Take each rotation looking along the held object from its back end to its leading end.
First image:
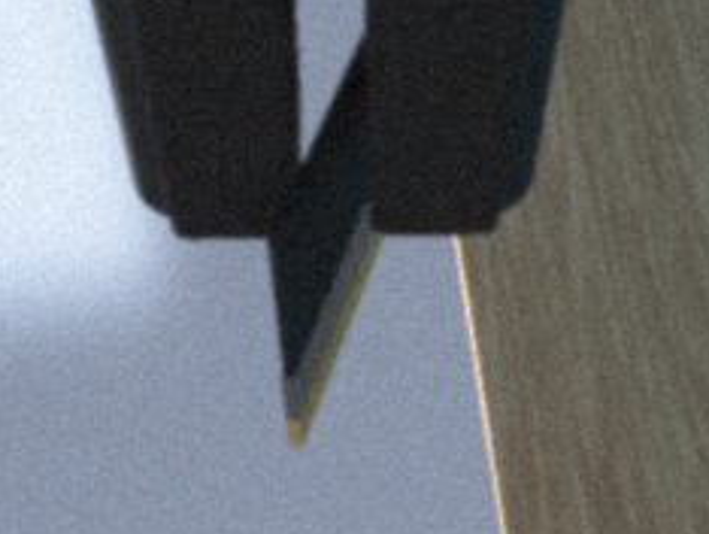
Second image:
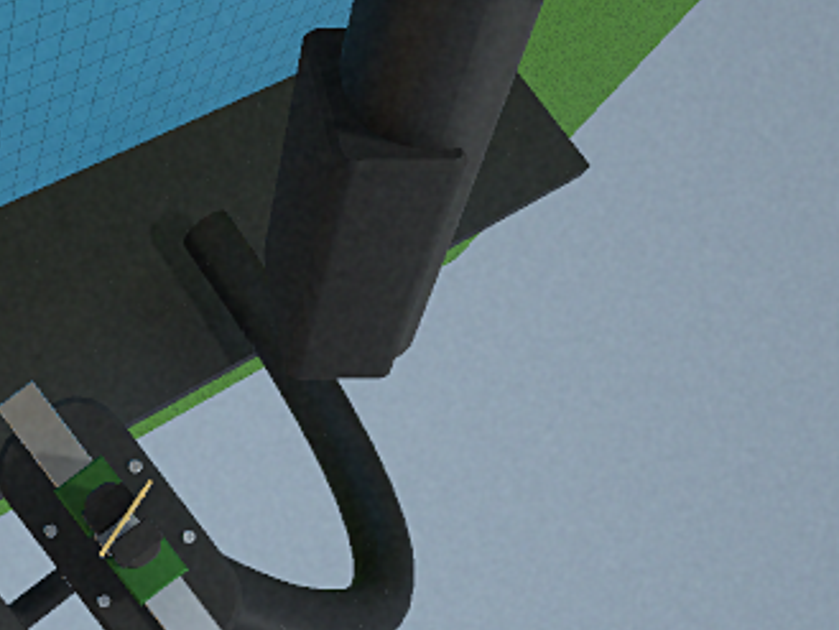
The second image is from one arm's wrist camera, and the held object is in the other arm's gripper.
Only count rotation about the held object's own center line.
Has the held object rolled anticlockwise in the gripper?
no
